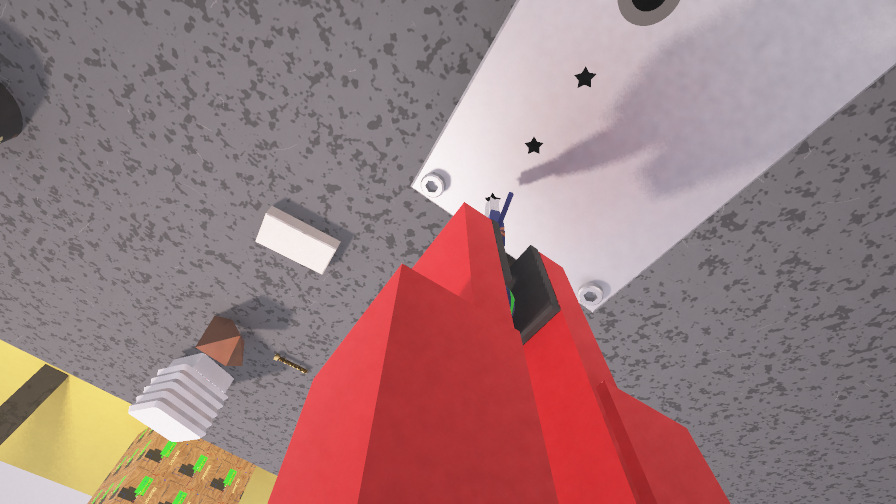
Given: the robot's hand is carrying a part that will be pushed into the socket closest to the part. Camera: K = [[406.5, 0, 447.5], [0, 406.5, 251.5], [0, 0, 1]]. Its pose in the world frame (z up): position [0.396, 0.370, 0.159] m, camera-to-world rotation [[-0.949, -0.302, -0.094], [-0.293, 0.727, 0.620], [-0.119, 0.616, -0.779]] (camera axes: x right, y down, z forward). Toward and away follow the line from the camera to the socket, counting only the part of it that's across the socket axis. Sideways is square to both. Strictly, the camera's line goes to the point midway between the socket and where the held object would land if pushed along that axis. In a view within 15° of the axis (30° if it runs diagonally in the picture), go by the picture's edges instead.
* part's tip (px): (493, 202)
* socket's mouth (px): (492, 200)
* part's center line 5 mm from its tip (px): (492, 213)
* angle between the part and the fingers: 10.6°
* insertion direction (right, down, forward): [0.30, -0.51, 0.81]
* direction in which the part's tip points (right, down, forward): [0.11, -0.62, 0.77]
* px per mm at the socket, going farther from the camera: 3.4
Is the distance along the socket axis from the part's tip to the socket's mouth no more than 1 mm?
no
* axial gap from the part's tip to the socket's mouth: 5.9 mm
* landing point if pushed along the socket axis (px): (497, 193)
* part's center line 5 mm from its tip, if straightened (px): (488, 211)
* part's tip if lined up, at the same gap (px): (488, 210)
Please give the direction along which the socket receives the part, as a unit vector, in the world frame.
[-0.21, 0.04, -0.98]
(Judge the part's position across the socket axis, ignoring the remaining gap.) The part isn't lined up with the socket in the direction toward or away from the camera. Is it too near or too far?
Too near
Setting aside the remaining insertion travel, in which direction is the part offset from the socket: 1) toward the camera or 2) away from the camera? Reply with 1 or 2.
1
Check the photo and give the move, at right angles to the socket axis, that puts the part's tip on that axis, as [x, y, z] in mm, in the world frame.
[0.4, 2.5, 0.0]
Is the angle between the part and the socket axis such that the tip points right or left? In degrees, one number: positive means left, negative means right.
12.9
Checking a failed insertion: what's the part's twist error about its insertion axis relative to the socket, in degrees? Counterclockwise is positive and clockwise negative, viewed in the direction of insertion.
15.8°
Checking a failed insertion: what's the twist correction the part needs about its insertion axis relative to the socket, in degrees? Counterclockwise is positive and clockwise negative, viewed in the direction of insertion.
-15.8°
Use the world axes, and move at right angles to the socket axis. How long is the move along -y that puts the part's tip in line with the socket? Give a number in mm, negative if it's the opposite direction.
-2.5
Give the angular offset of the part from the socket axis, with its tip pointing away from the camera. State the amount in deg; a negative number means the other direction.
-2.2
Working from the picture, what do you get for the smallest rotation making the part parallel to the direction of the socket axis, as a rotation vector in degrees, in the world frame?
[3, 13, 0]
